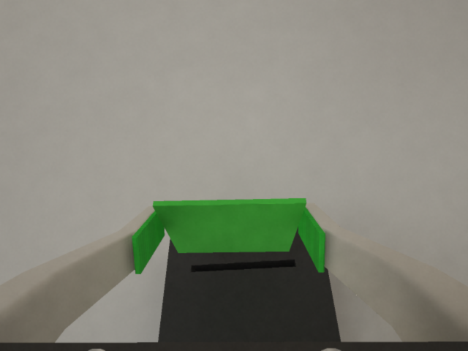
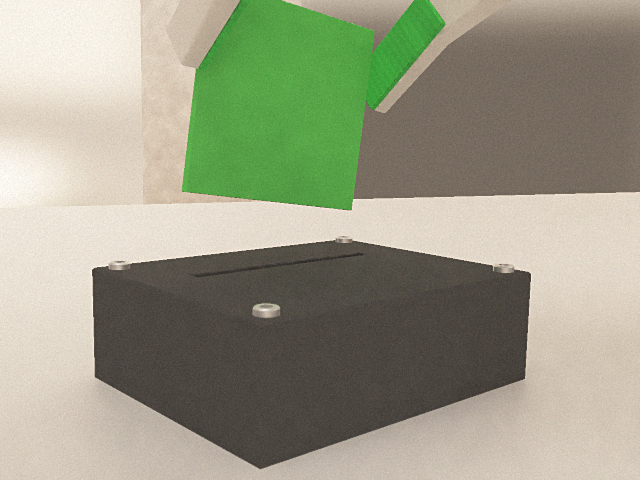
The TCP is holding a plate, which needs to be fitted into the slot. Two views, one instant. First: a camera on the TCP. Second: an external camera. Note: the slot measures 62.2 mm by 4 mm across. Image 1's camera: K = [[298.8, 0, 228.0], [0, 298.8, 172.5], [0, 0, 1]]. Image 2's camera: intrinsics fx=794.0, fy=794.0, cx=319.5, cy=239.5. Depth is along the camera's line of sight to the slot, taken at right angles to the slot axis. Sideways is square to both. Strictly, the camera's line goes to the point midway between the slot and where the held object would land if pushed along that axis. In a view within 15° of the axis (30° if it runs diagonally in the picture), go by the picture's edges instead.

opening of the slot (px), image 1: (241, 265)
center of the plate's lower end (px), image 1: (233, 250)
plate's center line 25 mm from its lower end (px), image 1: (231, 232)
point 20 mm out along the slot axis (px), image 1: (236, 254)
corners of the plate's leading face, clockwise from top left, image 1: (179, 248), (287, 247), (288, 251), (178, 253)
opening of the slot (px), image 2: (286, 263)
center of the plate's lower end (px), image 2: (273, 202)
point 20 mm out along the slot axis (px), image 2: (287, 194)
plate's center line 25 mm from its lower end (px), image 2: (284, 115)
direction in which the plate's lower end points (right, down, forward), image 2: [-0.13, 0.99, 0.06]
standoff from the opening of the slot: 17.7 mm
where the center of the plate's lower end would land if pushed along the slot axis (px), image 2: (273, 262)
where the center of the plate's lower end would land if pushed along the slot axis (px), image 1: (238, 260)
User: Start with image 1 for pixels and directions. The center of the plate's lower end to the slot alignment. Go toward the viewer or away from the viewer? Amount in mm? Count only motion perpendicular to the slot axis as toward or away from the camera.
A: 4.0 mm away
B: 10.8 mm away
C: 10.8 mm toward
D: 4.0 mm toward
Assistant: D
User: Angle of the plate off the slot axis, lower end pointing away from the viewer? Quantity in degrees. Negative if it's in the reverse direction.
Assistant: 4
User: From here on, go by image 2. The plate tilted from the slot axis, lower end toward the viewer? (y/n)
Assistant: yes
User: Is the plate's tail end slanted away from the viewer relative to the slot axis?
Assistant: yes
